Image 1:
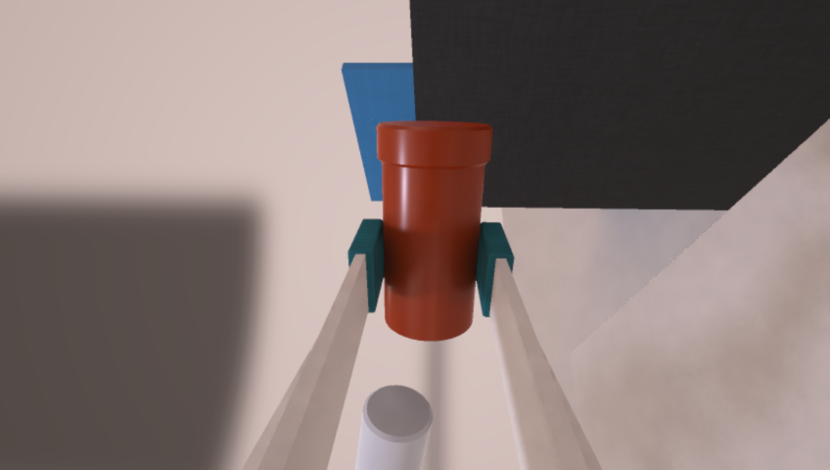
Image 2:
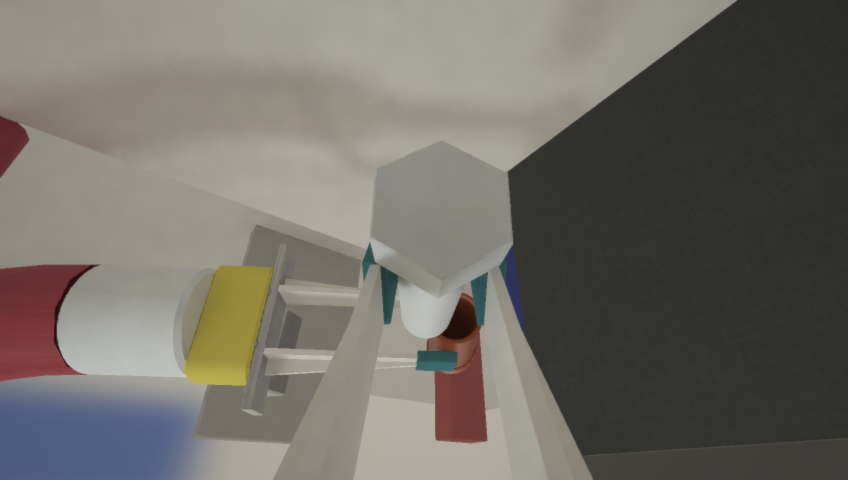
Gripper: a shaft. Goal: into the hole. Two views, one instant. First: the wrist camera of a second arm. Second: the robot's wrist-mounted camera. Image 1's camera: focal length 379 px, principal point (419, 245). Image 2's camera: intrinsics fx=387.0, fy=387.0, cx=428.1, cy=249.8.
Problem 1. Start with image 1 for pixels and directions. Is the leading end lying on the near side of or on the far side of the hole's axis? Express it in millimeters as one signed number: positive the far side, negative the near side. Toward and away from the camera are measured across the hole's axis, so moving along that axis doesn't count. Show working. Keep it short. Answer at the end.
Image 1: leading end at (398, 408), hole at (428, 315)
Image 2: leading end at (426, 313), hole at (455, 316)
Let g be the gap along the axis, d the offset away from image 1's camera, and s the offset to the right in image 1
s ≈ -10.9 mm
In image 1 it looks 34.8 mm out along the axis: 0.86 g - 0.52 d - 0.02 s = 34.8
In image 2 it looks -15.5 mm across the axis (right is positive): 0.99 d - 0.11 s = -15.5
Solving: g = 30.0 mm, d = -16.9 mm
Answer: -16.9

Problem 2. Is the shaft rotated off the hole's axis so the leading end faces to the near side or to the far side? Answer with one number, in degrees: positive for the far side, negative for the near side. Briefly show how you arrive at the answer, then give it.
Leading end at (398, 408)
20 mm back along its center line: (392, 445)
If it were straight, that would be at (398, 448)
The difference has a component of 2.5 px to the far side
At about 2.17 px/mm, that's 2.5 / 2.17 = 1.2 mm
Its back end leans asin(1.2 / 20) = 3° that way, so its leading end points to the near side
Answer: -3

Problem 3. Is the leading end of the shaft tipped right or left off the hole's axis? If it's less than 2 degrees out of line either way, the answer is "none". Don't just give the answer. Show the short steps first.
Leading end at (398, 408)
20 mm back along its center line: (392, 445)
If it were straight, that would be at (398, 448)
The difference has a component of 6.8 px left
At about 2.54 px/mm, that's 6.8 / 2.54 = 2.7 mm
Its back end leans asin(2.7 / 20) = 8° that way, so its leading end points right
Answer: right
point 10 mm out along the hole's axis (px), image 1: (428, 337)
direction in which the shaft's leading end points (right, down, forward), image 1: [0.15, -0.90, -0.40]
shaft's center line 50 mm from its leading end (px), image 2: (430, 286)
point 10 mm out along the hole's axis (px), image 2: (455, 310)
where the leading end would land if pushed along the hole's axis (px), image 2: (426, 332)
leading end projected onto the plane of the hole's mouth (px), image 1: (398, 340)
